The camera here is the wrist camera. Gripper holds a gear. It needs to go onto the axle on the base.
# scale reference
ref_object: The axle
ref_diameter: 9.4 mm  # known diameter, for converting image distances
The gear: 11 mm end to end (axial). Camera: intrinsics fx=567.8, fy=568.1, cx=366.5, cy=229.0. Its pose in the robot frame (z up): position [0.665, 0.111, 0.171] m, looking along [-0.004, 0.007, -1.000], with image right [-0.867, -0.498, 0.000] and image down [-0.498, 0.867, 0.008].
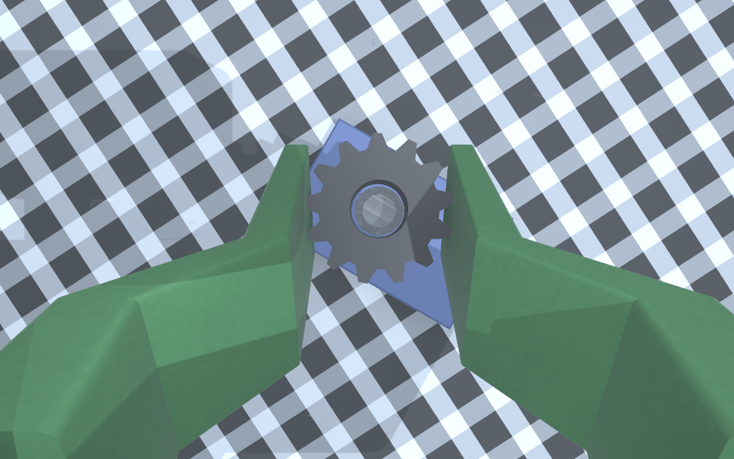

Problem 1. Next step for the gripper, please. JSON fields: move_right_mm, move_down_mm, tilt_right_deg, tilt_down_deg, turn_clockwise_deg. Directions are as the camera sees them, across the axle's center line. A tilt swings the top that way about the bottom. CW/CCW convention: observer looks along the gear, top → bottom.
{"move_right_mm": 0.3, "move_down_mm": 0.0, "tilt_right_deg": 0, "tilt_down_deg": 0, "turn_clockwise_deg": 0}
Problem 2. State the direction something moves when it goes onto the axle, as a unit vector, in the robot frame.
[0.00, 0.00, -1.00]
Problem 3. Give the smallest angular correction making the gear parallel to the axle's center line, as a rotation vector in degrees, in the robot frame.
[0, 0, 0]
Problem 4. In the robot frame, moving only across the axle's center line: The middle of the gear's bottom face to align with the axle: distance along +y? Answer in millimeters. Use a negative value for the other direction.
-0.1
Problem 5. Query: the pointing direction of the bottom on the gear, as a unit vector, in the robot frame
[0.00, 0.00, -1.00]
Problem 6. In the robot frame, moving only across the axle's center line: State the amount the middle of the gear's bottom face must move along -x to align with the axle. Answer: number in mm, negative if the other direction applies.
0.2
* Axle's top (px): [379, 210]
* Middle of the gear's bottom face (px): [377, 210]
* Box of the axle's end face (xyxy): [362, 194, 395, 227]
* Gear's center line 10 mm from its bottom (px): [378, 209]
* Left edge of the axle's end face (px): [362, 210]
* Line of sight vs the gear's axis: 1.9 degrees
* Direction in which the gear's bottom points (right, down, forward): [0.00, -0.01, 1.00]
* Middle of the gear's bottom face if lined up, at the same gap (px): [379, 210]
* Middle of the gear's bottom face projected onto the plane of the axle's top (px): [377, 210]
